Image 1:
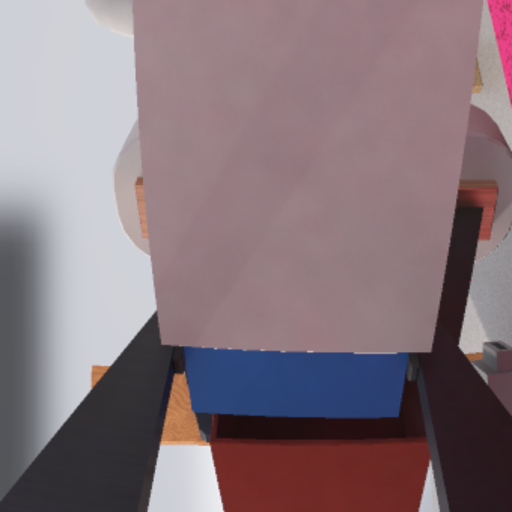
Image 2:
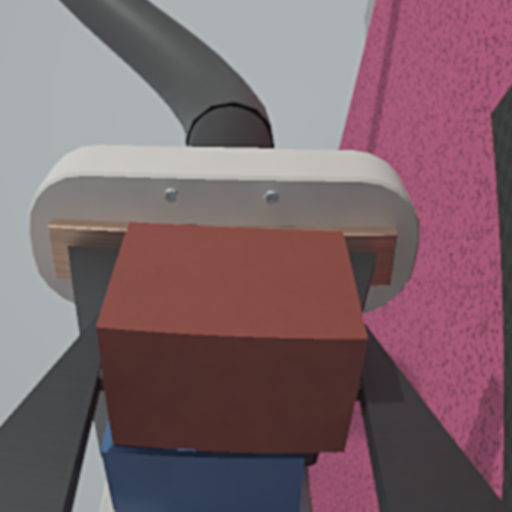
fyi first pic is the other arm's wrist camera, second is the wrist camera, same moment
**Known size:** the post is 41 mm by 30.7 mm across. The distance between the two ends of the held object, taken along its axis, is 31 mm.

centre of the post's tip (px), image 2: (205, 406)
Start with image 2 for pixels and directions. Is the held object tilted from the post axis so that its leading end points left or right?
left
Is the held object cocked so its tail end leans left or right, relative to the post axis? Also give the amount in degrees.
2° right
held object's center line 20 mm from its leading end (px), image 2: (232, 320)
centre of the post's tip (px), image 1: (295, 364)
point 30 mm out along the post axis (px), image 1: (294, 449)
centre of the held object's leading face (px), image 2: (230, 390)
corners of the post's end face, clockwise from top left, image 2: (123, 359), (295, 363), (304, 458), (100, 451)
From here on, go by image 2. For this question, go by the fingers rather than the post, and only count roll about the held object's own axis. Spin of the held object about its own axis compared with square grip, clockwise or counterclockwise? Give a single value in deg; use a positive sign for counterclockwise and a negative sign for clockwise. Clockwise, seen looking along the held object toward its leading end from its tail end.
0
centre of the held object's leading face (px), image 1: (320, 381)
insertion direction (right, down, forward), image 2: [-0.04, 0.95, 0.32]
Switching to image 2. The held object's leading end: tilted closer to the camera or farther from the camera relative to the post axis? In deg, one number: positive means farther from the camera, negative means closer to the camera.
3
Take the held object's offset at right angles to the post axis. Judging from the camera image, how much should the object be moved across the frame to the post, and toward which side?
5 mm toward the left
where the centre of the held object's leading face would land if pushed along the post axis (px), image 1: (321, 366)
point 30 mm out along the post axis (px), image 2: (201, 295)
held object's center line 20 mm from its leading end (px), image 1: (320, 434)
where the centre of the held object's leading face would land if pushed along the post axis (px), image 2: (230, 406)
